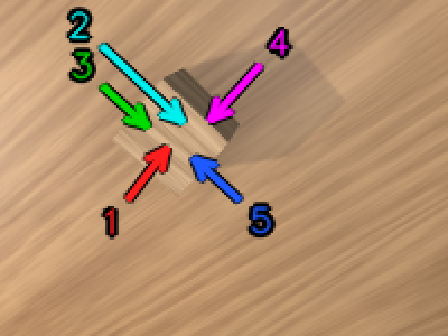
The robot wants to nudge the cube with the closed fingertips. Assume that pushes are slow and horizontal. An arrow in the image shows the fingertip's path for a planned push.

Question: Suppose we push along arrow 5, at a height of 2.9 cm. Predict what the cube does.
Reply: It slides along with almost no turn.
